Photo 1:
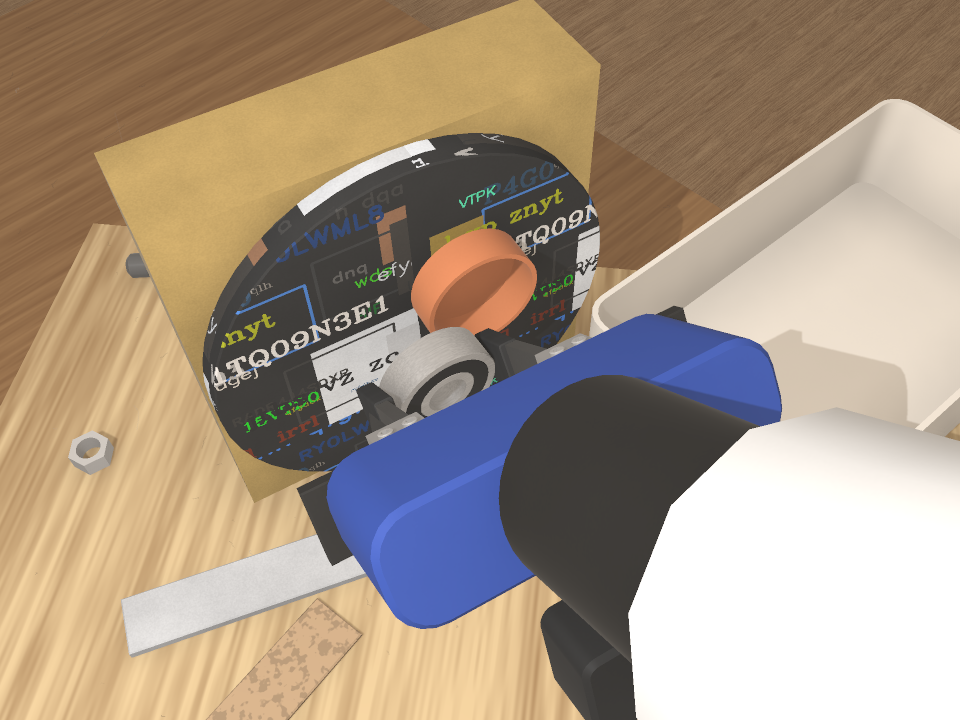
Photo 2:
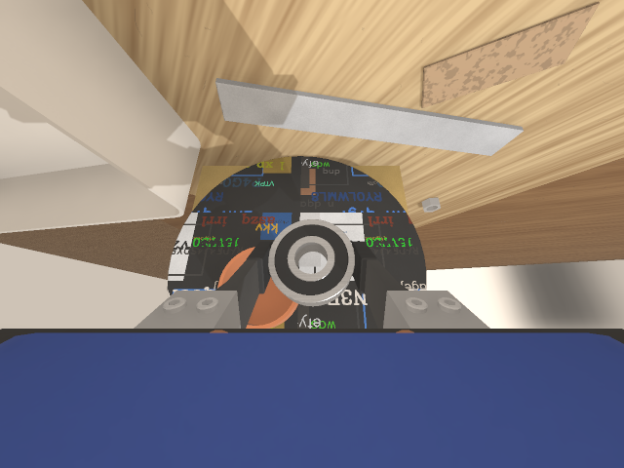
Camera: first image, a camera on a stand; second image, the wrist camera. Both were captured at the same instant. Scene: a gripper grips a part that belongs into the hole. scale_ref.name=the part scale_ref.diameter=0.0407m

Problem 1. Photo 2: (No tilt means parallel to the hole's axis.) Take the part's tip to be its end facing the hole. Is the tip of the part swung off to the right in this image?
Yes.
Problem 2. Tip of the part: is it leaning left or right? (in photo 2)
Right.
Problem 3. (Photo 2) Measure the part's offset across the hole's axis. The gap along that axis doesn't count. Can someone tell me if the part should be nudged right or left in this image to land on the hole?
It should be nudged left.
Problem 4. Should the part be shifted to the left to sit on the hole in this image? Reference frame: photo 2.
Yes
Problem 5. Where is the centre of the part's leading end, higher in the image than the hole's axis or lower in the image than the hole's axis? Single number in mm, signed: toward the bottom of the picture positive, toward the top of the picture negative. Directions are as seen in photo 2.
-8.2
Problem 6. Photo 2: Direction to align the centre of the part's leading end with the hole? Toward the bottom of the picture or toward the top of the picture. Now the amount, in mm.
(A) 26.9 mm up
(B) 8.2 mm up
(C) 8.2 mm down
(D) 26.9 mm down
C
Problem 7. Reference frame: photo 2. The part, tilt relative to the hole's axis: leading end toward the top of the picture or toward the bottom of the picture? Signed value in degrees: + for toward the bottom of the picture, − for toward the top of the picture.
2
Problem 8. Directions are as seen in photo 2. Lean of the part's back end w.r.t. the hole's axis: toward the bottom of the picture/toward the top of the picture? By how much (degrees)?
up, 2 degrees
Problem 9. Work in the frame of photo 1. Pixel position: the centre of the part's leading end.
(428, 368)
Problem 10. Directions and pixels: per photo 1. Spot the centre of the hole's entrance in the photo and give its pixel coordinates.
(484, 302)
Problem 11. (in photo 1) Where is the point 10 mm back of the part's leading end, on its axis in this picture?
(442, 388)
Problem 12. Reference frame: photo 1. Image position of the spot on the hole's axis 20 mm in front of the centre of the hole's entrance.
(512, 339)
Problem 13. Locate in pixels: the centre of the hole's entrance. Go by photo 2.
(259, 284)
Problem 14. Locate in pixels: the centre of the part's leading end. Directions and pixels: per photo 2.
(312, 265)
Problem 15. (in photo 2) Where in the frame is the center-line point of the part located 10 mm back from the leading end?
(311, 259)
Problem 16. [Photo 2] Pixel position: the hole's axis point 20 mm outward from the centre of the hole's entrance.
(250, 277)
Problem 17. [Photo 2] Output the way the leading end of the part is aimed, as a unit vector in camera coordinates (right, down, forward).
[0.07, 0.41, 0.91]
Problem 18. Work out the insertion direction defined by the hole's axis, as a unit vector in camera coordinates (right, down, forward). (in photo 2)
[0.00, 0.38, 0.92]
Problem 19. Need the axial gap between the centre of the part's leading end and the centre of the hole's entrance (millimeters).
10.7 mm
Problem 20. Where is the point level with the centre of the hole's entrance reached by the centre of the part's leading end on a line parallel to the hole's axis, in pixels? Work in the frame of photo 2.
(312, 270)
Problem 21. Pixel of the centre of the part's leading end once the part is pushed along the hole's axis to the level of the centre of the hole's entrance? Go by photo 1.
(414, 348)
